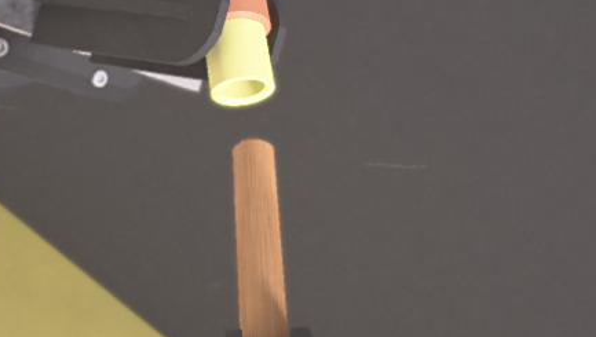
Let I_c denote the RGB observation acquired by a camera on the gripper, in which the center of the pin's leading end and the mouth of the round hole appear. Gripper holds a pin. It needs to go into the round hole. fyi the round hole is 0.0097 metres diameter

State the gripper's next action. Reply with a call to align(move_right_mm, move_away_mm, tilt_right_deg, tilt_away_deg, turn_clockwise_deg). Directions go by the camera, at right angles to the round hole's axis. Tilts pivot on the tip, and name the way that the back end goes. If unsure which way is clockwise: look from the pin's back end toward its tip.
align(-0.3, 7.0, 5, 11, 0)

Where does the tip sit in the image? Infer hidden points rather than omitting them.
(252, 145)

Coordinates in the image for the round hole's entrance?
(242, 91)

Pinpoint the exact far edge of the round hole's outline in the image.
(244, 100)

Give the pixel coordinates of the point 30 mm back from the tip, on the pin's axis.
(261, 289)

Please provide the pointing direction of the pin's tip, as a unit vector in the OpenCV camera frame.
[-0.04, -0.80, 0.59]

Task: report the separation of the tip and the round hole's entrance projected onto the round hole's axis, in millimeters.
15.5 mm

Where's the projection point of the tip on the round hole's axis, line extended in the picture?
(253, 158)

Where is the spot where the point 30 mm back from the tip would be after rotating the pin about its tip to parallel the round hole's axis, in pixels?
(276, 297)

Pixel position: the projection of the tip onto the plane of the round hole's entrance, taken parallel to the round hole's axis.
(242, 76)

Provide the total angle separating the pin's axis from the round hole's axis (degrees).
12 degrees
